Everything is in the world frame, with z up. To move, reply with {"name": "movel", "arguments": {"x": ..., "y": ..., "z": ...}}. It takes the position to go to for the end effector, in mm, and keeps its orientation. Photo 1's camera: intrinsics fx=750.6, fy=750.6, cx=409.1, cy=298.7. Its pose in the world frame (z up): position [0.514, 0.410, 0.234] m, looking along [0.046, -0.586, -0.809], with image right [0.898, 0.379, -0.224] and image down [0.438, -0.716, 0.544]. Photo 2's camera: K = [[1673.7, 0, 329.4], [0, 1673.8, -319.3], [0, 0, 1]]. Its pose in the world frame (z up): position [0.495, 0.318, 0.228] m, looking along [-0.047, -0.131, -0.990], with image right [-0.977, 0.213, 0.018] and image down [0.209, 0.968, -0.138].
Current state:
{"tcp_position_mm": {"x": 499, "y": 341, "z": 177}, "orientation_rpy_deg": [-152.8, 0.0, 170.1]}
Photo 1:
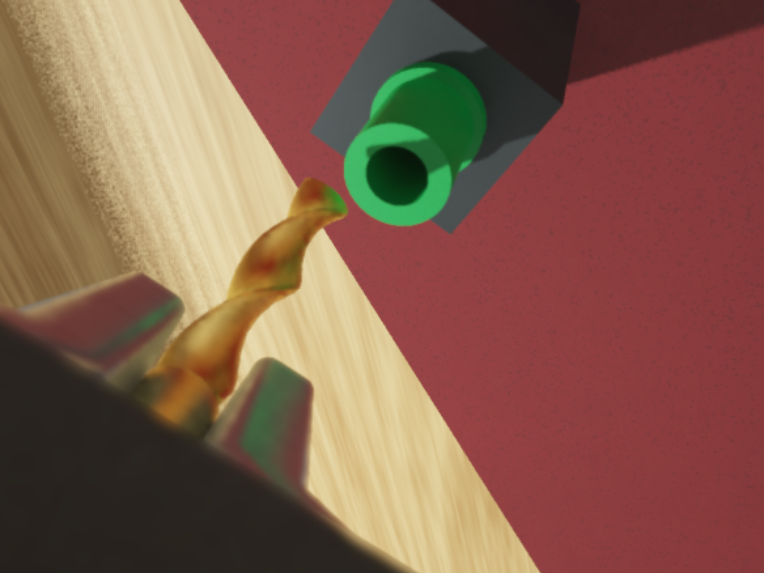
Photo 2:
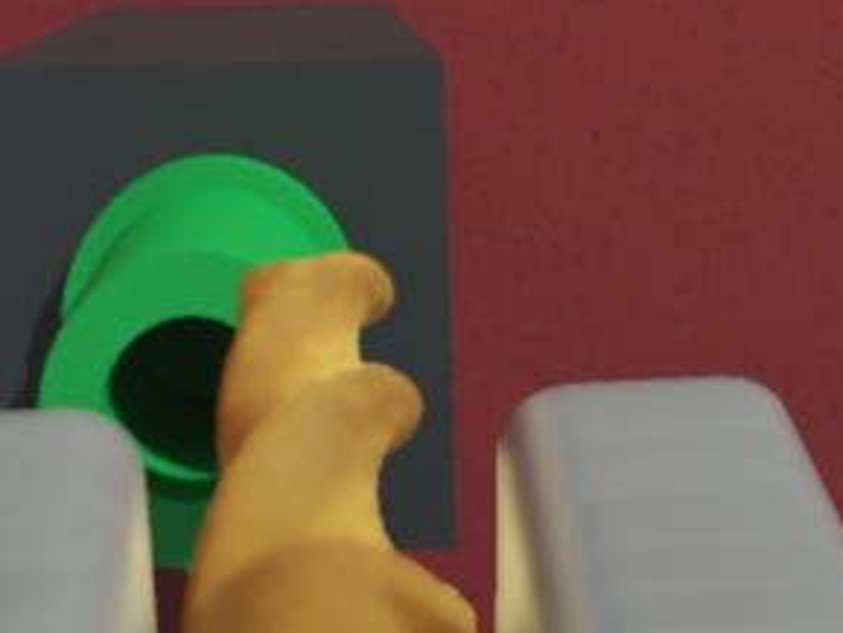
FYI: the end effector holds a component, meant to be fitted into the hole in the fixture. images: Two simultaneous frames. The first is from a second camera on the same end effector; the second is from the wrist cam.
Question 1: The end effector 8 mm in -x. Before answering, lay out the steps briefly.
Now at {"x": 499, "y": 341, "z": 177}
Move by {"x": -8, "y": 0, "z": 0}
x: 499 - 8 = 491
y: 341 + 0 = 341
z: 177 + 0 = 177
Answer: {"name": "movel", "arguments": {"x": 491, "y": 341, "z": 177}}
